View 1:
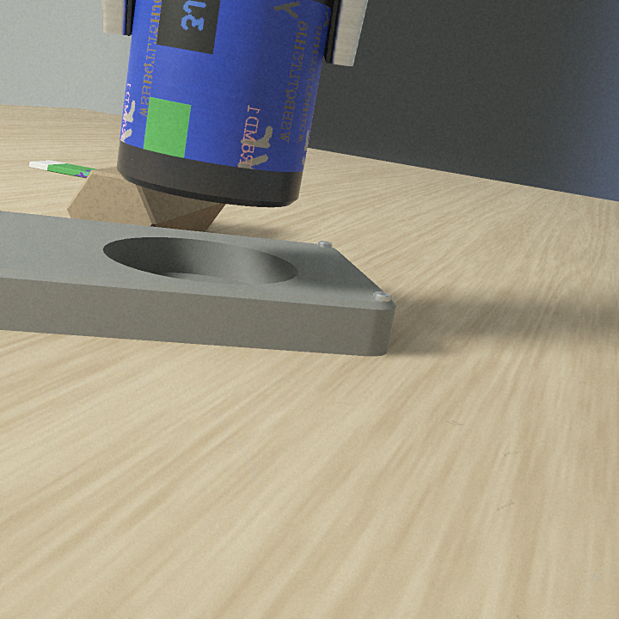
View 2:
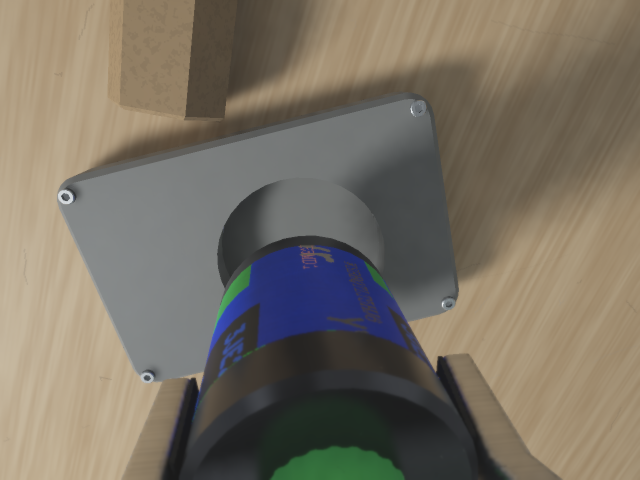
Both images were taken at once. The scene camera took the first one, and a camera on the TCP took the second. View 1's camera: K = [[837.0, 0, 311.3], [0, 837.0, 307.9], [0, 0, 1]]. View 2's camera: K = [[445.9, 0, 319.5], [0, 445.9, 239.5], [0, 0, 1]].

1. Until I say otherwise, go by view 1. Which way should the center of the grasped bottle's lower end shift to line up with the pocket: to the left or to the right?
right

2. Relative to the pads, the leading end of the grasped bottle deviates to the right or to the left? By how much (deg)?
left, 3°

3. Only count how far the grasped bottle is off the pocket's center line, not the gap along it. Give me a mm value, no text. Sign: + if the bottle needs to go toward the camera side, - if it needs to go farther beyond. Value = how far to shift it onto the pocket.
-8.6

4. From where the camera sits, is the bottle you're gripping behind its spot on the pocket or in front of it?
In front

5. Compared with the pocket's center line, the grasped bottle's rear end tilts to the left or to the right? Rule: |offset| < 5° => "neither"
neither

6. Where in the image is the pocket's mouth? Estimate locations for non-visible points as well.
x=202, y=258

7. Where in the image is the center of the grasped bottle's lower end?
x=208, y=189

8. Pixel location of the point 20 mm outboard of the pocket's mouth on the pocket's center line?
x=209, y=194

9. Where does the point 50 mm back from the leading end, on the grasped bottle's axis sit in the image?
x=234, y=10

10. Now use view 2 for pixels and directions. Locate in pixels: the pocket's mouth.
x=302, y=260

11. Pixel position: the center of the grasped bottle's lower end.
x=305, y=312

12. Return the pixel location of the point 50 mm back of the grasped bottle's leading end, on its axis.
x=322, y=428

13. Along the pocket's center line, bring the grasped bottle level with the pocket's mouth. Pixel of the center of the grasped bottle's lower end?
x=303, y=282

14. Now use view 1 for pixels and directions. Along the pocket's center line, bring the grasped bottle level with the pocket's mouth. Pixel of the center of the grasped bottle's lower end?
x=199, y=264
